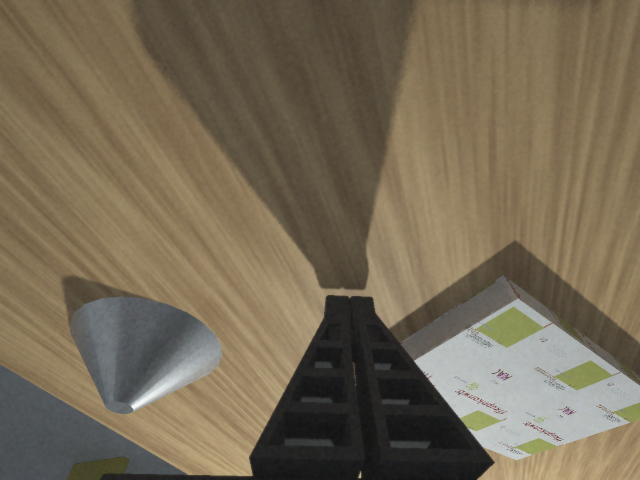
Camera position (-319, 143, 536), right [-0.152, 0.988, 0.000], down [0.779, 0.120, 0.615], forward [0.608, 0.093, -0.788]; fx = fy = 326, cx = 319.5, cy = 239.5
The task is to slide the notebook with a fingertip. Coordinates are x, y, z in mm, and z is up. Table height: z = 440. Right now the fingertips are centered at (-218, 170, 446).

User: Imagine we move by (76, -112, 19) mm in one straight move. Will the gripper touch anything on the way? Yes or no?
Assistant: Yes
